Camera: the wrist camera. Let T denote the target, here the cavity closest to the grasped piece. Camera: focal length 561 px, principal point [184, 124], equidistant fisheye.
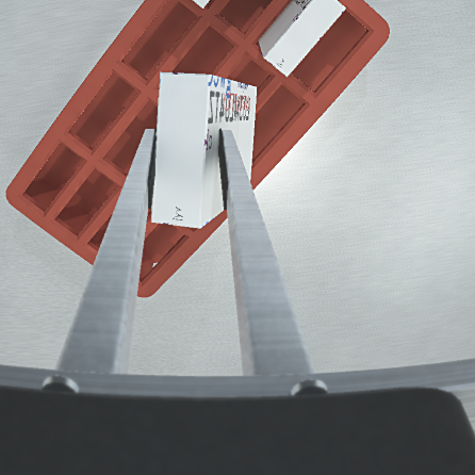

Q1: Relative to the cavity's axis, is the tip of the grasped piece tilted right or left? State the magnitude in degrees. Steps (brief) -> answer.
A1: Tip at [236, 137]
50 mm back along its center line: [208, 143]
If it were straight, that would be at [237, 184]
The difference has a component of 29.9 px left
At about 2.92 px/mm, that's 29.9 / 2.92 = 10.2 mm
Its back end leans asin(10.2 / 50) = 12° that way, so its tip points right
So: 12° right

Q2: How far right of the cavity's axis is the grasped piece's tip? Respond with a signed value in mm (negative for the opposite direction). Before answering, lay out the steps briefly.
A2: Tip at [236, 137], cavity at [231, 97]
Gap along the axis ≈ 74.5 mm
Pushed straight in, it lands at [235, 93]
Its miss has a component of 3.8 px right
Scale that way ≈ 1.8 px/mm
Offset = 3.8 / 1.8 = 2.1 mm
So: 2.1

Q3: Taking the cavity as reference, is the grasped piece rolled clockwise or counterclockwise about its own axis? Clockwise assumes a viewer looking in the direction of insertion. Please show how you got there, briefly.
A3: Across its tip, its midline runs from [233, 186] to [239, 87]
Matched to the cavity, that would run from [204, 173] to [269, 99]
So it's rolled about 37° counterclockwise
So: Counterclockwise

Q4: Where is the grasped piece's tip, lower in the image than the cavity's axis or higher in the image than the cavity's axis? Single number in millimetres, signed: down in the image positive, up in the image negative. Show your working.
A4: Tip at [236, 137], cavity at [231, 97]
Gap along the axis ≈ 74.5 mm
Pushed straight in, it lands at [235, 93]
Its miss has a component of 3.8 px up in the image
Scale that way ≈ 1.74 px/mm
Offset = 3.8 / 1.74 = 2.2 mm
So: -2.2

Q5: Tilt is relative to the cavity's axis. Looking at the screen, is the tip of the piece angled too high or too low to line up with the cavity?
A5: Too low
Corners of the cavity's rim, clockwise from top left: [246, 55], [271, 76], [217, 137], [193, 118]
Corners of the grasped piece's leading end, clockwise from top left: [223, 86], [255, 88], [249, 188], [217, 185]
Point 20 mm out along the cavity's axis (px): [231, 107]
